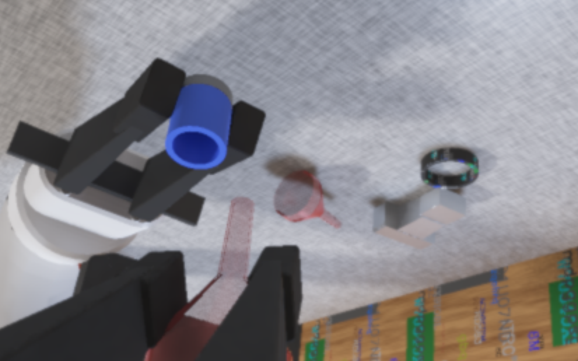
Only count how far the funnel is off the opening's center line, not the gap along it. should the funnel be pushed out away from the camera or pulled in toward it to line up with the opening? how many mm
pulled in toward the camera, 4.0 mm
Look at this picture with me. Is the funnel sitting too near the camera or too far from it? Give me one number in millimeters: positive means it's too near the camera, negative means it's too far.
-4.0 mm
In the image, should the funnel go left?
Yes
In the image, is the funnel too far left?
No
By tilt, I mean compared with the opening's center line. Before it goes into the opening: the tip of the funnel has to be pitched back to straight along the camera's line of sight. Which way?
Away from the lens
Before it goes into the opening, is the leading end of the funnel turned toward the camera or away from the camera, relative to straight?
toward
